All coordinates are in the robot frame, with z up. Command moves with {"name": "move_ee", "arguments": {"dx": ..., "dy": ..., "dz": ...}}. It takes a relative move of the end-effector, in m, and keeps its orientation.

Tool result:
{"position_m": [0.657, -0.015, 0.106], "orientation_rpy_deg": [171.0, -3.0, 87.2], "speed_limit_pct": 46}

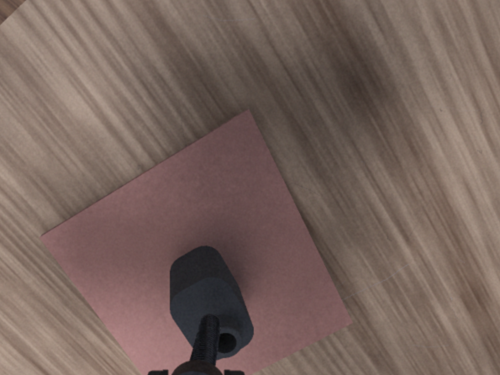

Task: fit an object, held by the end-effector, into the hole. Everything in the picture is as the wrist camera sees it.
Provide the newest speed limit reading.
46%
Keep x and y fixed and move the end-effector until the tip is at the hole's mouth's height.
{"name": "move_ee", "arguments": {"dx": 0.000, "dy": 0.000, "dz": -0.006}}
